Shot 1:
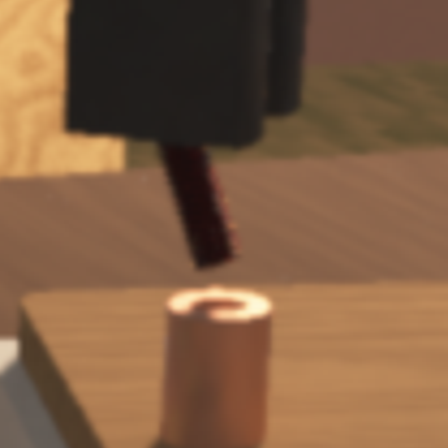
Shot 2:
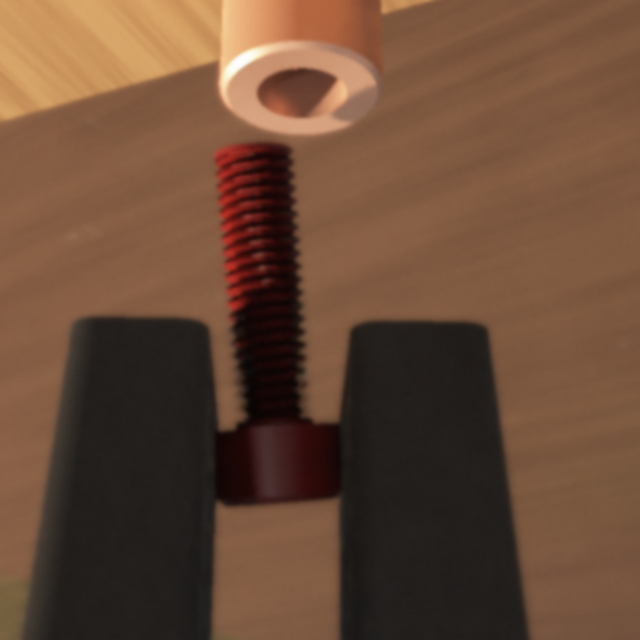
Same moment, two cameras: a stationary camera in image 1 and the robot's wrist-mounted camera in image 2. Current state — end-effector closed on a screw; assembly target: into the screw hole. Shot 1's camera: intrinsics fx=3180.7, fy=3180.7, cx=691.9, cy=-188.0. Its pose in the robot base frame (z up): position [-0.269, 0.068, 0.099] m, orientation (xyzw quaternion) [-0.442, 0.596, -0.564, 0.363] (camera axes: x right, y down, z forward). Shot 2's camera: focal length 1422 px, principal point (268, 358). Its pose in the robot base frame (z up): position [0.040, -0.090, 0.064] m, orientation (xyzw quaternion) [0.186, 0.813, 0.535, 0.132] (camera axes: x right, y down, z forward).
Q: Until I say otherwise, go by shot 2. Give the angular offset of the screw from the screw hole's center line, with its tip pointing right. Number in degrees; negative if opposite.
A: -5

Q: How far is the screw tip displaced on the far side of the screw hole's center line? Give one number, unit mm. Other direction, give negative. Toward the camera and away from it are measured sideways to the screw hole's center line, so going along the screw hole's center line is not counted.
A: +1

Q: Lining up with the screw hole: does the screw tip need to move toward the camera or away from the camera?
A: toward

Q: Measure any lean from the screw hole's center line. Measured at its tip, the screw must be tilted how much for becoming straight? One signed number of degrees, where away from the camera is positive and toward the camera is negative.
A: +19°
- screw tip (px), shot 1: (217, 261)
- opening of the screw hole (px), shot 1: (219, 304)
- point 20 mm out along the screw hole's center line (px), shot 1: (229, 130)
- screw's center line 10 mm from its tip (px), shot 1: (192, 179)
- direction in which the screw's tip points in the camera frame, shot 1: [0.27, 0.95, 0.15]
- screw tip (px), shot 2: (253, 150)
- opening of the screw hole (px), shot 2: (301, 93)
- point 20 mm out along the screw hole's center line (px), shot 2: (299, 342)
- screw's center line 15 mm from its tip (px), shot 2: (269, 353)
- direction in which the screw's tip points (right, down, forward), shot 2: [-0.08, -0.99, 0.07]
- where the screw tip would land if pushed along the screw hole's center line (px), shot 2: (254, 103)
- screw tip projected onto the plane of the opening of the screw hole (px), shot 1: (215, 295)
